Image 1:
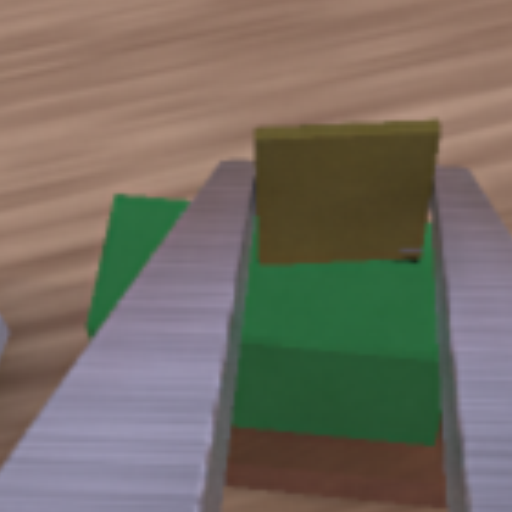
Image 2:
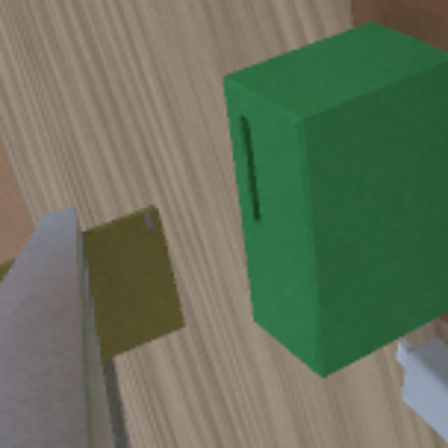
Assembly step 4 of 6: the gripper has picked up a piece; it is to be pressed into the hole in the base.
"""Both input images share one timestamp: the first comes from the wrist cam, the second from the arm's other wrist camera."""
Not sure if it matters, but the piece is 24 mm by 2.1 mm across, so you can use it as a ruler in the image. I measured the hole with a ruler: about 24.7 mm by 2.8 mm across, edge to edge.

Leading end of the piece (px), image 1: (339, 256)
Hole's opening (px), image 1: (348, 248)
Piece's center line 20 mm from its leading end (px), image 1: (344, 181)
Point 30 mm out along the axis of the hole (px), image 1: (351, 154)
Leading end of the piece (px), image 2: (170, 266)
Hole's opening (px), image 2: (250, 173)
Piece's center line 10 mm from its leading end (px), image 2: (120, 287)
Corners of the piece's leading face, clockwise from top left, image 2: (153, 204), (158, 207), (186, 326), (181, 322)
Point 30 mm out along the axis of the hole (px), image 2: (120, 228)
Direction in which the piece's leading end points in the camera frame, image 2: [0.90, -0.36, 0.23]
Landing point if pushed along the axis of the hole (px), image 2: (302, 207)
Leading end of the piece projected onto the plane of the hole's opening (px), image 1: (337, 340)
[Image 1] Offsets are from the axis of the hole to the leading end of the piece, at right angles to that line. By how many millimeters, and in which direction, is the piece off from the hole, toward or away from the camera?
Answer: 17.7 mm toward the camera
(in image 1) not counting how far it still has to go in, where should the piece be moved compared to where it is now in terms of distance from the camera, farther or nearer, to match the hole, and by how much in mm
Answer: farther, 17.7 mm
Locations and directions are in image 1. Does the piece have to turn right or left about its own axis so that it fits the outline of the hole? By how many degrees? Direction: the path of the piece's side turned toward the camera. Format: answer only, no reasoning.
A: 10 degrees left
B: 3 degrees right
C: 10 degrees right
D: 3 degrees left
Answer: A
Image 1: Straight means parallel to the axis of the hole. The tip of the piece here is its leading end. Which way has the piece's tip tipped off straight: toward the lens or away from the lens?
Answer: Toward the lens, by 2°.
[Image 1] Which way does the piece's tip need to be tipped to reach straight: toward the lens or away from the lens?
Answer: Away from the lens, by 2°.
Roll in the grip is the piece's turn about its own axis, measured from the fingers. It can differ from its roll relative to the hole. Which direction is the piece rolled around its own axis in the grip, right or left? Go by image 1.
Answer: Right
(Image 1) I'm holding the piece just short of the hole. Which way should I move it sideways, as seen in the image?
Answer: Right.
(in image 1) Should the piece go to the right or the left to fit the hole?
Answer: It should go to the right.
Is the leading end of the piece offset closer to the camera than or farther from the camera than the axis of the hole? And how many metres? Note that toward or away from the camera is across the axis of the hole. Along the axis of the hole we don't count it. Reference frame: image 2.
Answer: 0.0145 m closer
